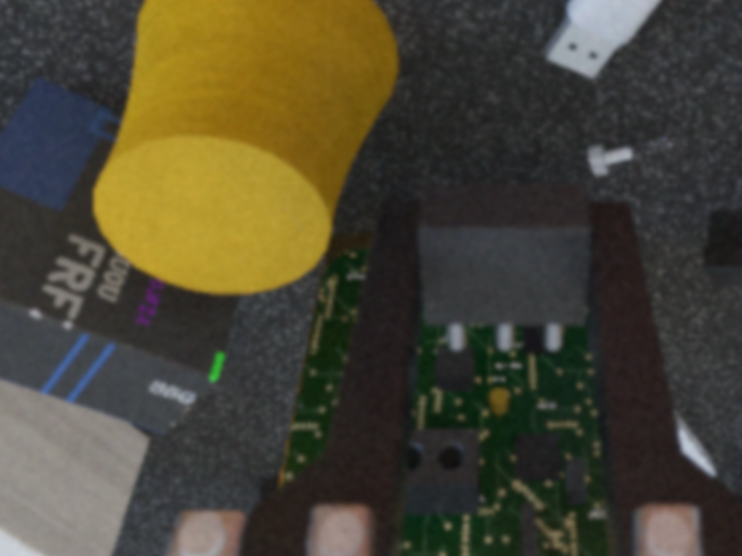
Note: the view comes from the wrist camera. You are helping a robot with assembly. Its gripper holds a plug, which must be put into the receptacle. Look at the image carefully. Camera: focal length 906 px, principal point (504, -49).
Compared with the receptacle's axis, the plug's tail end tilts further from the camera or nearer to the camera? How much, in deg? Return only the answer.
Further, 1°

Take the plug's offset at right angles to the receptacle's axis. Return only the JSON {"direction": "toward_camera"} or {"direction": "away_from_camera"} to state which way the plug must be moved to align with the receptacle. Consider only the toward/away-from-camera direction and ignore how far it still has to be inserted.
{"direction": "away_from_camera"}

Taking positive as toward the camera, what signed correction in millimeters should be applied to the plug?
-4.4 mm

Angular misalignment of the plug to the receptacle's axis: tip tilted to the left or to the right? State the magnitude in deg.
Left, 1°

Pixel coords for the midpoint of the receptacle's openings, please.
(410, 456)

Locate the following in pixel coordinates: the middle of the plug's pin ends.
(504, 341)

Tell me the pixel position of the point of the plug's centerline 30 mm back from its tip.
(504, 216)

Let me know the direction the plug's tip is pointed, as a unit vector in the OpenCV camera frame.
[0.00, 0.85, 0.53]

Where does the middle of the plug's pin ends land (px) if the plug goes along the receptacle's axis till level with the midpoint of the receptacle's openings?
(506, 467)
